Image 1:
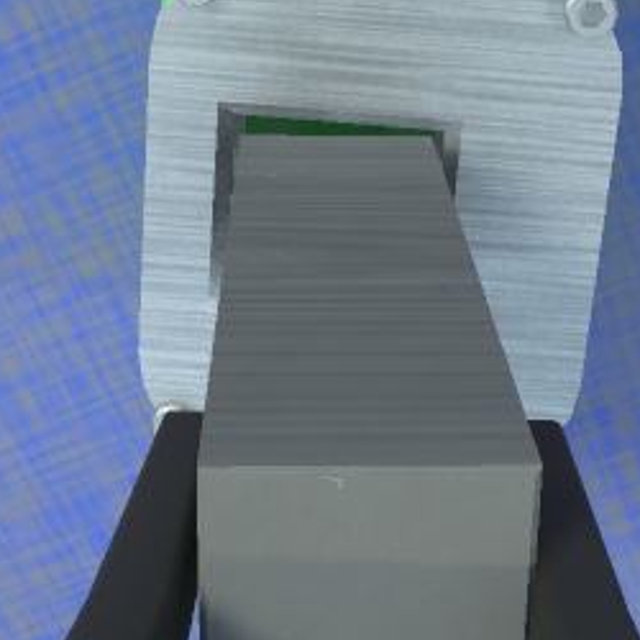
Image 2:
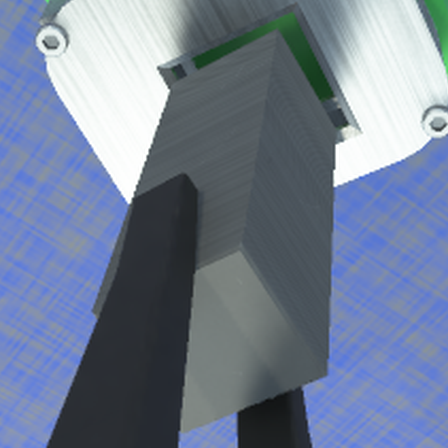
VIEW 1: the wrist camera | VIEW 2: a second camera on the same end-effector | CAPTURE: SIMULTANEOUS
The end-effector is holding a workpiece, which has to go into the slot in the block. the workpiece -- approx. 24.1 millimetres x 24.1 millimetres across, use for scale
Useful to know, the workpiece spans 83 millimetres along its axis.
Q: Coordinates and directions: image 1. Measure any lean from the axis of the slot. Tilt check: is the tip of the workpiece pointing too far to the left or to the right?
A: left

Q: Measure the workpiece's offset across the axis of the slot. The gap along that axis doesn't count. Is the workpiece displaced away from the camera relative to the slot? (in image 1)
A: No

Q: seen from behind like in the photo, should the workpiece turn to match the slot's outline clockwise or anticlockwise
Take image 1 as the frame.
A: clockwise

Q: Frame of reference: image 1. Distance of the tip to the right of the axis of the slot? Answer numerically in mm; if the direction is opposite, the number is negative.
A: 0.4

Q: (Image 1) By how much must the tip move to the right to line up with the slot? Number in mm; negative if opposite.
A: -0.4
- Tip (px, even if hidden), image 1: [334, 223]
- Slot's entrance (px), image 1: [331, 225]
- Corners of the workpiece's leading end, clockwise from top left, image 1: [245, 137], [426, 139], [419, 305], [245, 305]
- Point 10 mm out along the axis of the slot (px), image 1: [329, 253]
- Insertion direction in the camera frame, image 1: [0.01, -0.30, 0.95]
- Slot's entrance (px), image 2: [260, 100]
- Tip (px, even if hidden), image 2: [254, 105]
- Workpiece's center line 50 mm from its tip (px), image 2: [231, 228]
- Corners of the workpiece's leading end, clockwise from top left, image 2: [176, 83], [276, 31], [332, 127], [234, 174]
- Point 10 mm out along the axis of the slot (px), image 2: [258, 123]
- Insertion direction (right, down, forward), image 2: [0.07, -0.56, 0.83]
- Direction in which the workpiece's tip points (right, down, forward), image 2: [0.10, -0.51, 0.85]
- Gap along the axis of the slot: 1.9 mm
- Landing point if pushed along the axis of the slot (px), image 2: [255, 101]
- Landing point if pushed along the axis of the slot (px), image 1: [335, 218]
